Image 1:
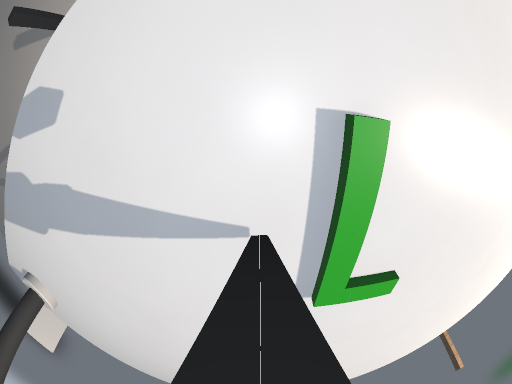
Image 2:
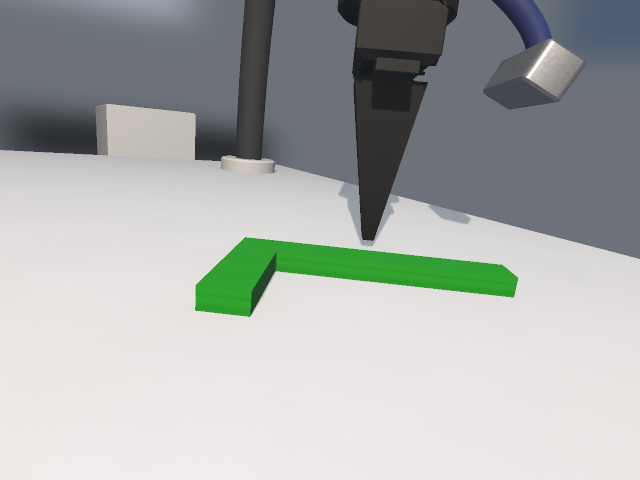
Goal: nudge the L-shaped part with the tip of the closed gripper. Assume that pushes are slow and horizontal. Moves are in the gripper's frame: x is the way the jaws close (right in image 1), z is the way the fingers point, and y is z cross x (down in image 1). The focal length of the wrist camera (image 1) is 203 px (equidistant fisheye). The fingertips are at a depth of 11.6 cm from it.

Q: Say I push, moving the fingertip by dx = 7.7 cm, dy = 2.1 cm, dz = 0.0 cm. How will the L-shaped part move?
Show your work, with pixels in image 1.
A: The push goes from [259, 239] to [368, 256].
In image 1, it goes mostly right.
The center of mass is at [354, 253].
The push's line passes through the center of mass.
Pushing right, through the center of mass, slides it with almost no turn.
Answer: It slides along with almost no turn.

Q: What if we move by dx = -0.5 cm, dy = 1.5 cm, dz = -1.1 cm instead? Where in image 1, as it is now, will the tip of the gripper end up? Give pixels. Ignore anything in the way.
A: [251, 270]

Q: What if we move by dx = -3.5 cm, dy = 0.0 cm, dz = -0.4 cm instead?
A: [198, 242]

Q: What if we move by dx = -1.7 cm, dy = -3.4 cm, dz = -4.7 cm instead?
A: [202, 248]
